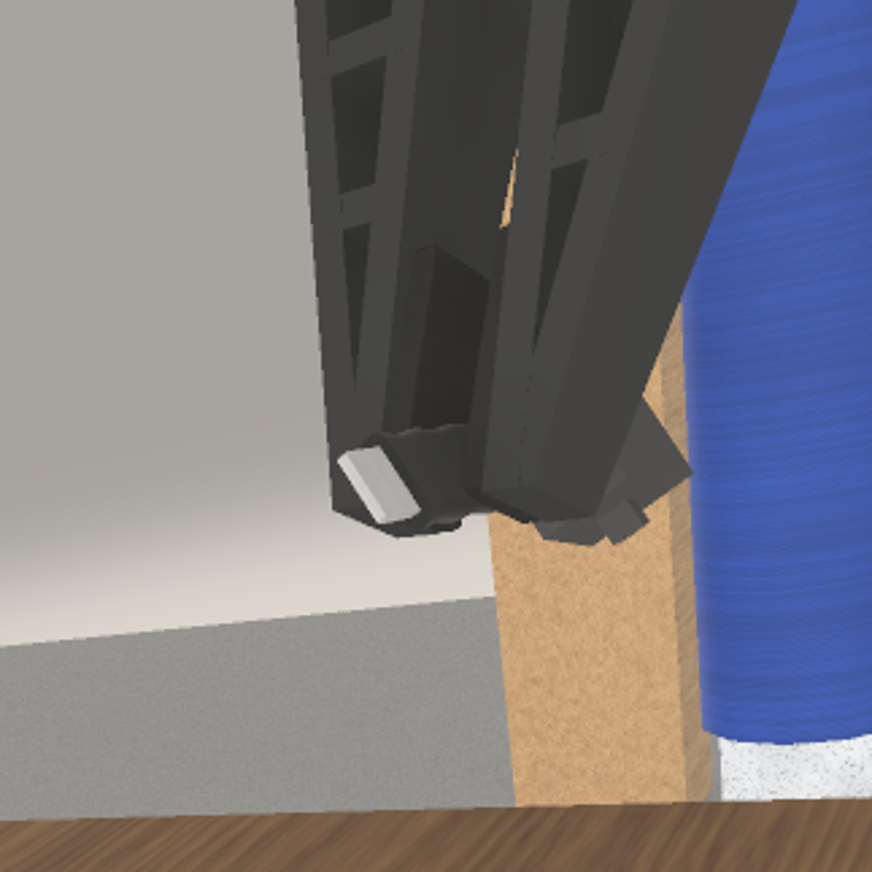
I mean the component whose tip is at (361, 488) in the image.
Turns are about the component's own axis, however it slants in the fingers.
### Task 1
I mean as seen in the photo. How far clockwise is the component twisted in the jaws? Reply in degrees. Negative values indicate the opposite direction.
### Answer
-30
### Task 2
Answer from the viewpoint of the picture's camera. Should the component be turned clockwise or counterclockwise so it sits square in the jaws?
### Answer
clockwise
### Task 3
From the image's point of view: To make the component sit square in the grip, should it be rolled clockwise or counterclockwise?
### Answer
clockwise
